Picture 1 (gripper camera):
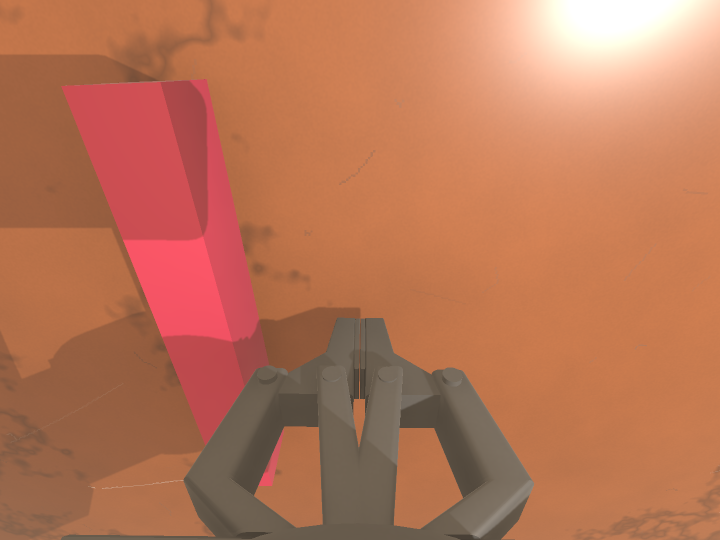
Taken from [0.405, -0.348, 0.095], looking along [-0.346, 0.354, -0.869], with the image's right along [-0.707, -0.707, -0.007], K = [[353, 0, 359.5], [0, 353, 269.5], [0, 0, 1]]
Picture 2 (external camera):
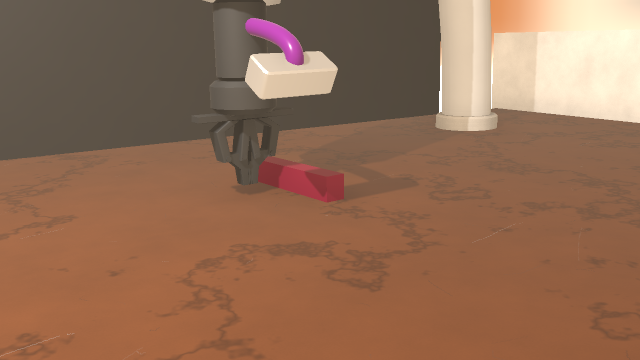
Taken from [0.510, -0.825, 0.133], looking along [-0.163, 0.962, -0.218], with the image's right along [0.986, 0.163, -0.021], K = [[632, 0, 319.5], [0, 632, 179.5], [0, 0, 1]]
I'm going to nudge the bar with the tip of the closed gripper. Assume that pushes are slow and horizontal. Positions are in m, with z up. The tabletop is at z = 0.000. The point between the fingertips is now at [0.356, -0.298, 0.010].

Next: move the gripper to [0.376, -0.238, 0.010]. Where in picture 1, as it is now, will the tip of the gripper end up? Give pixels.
[196, 396]

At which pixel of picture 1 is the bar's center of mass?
[215, 326]

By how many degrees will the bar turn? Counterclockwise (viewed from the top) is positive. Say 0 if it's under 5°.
-28

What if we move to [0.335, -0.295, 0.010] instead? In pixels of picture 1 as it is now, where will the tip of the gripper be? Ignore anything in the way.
[398, 372]

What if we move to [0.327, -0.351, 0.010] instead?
[563, 285]
